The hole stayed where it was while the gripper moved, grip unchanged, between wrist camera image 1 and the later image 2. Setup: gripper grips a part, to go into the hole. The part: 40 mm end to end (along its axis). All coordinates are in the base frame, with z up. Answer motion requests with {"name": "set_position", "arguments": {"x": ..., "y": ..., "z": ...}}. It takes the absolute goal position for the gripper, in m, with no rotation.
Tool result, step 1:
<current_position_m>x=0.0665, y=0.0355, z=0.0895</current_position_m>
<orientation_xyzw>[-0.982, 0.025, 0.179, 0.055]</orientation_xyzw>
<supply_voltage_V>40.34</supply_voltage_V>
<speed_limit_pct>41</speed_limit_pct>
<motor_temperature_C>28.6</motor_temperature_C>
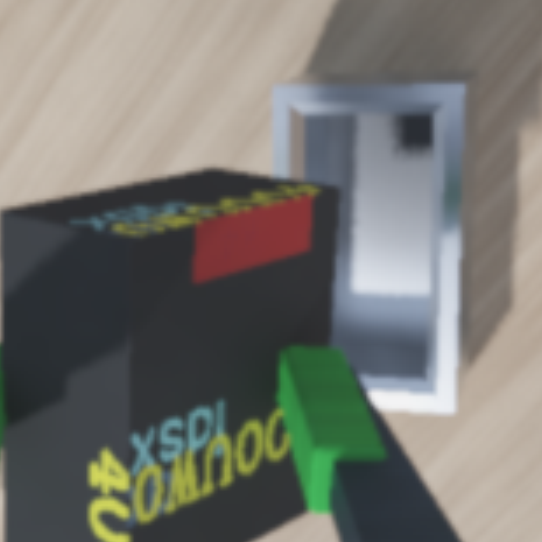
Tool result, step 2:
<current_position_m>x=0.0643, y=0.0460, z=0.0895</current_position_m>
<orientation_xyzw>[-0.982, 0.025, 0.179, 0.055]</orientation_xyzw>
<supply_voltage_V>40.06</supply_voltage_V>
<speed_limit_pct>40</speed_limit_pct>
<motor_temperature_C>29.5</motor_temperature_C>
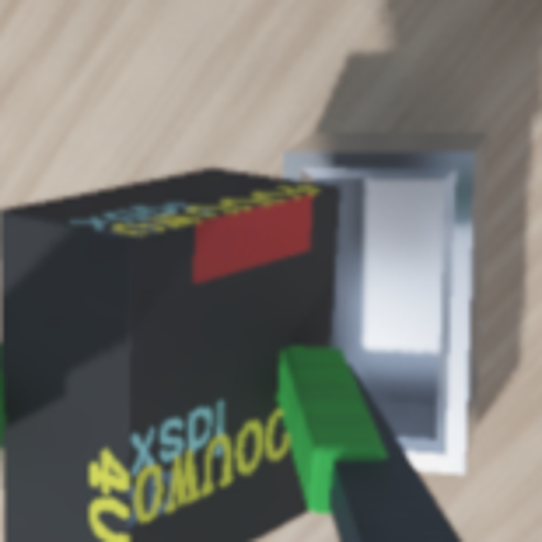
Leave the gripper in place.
{"name": "set_position", "arguments": {"x": 0.0643, "y": 0.0460, "z": 0.0895}}
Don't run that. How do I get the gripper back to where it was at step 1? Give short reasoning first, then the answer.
Now at x=0.0643, y=0.0460, z=0.0895
Move by x=0.0022, y=-0.0105, z=0.0000
x: 0.0643 + 0.0022 = 0.0665
y: 0.0460 - 0.0105 = 0.0355
z: 0.0895 + 0.0000 = 0.0895
Answer: {"name": "set_position", "arguments": {"x": 0.0665, "y": 0.0355, "z": 0.0895}}
